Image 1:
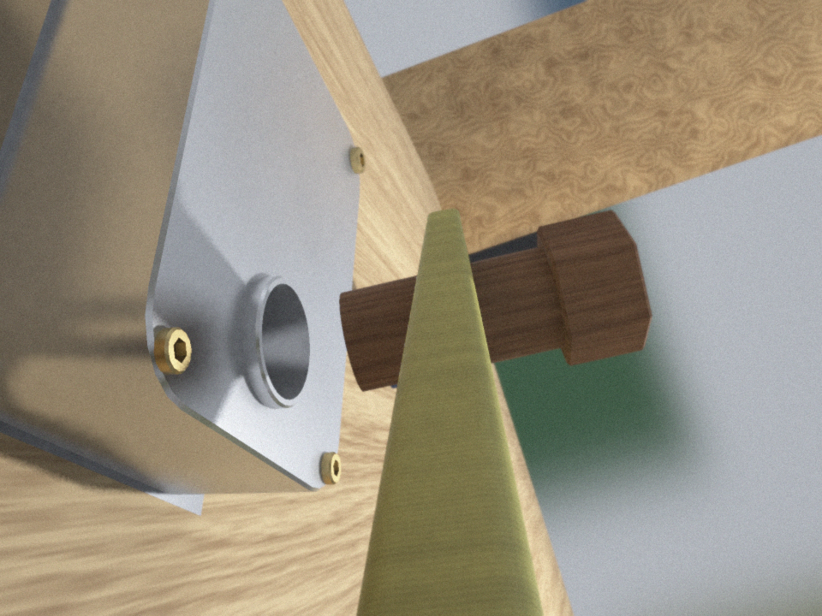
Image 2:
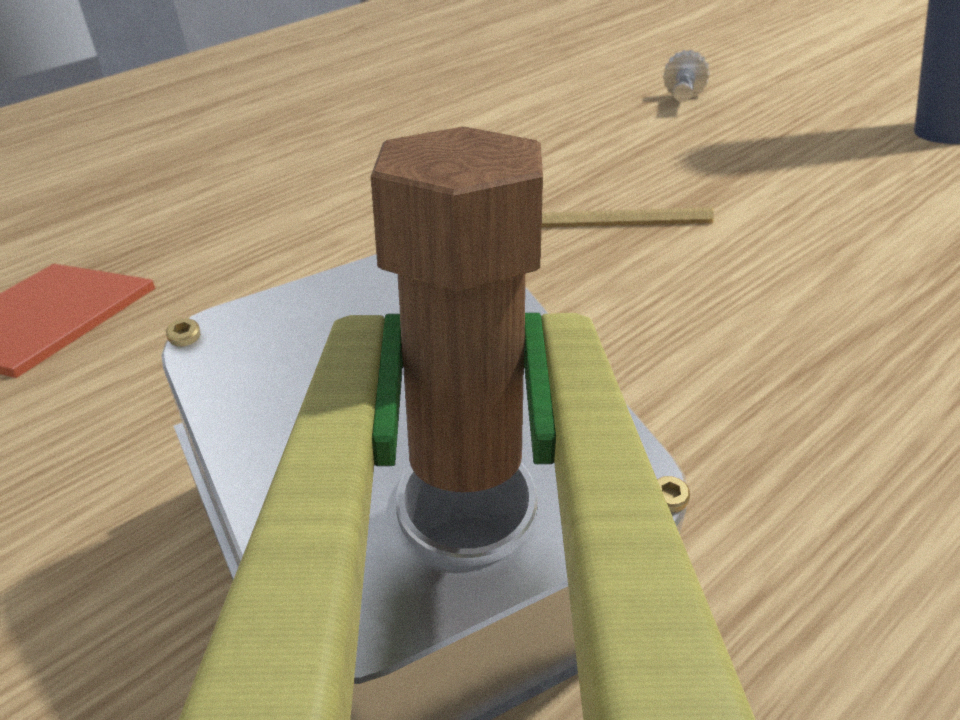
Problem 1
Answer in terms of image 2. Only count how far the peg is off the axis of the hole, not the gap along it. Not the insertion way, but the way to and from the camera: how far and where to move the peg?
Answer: 2 mm farther from the camera
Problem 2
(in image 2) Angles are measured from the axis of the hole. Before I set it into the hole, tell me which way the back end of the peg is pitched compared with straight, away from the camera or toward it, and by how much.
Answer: Away from the camera by 13°
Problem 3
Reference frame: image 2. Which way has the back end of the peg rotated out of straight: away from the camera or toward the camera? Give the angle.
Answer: Away from the camera, 13°
